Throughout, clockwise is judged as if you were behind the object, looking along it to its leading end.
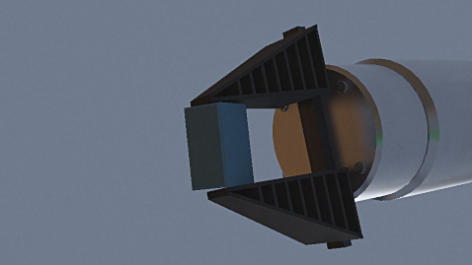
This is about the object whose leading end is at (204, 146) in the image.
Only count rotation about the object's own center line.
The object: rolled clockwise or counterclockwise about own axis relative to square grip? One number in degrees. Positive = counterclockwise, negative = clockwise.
5.4
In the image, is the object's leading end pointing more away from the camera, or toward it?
Toward
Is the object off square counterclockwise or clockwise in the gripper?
Counterclockwise
